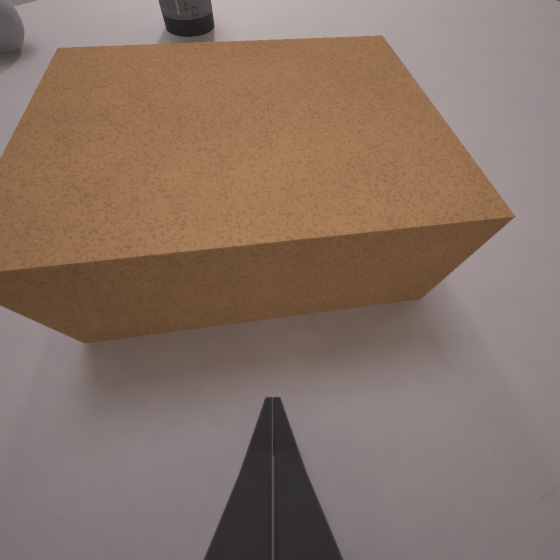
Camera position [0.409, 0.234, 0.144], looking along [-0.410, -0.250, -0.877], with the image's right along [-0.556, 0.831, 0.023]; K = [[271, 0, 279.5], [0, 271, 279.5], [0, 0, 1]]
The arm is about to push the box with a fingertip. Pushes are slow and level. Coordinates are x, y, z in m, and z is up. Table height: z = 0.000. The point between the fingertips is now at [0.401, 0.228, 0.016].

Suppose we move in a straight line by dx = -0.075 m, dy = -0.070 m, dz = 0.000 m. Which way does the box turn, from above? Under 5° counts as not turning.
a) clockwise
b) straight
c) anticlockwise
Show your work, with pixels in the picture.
The push goes from [272, 403] to [248, 220].
In the picture, it goes mostly up.
The center of mass is at [245, 177]. Projected to the push's height, it's at [247, 202].
The push's line passes through the center of mass.
Pushing up, through the center of mass, slides it with almost no turn.
Answer: b

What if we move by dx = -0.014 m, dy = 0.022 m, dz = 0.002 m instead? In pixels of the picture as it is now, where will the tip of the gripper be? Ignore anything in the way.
[333, 404]

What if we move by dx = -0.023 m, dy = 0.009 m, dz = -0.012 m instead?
[314, 373]
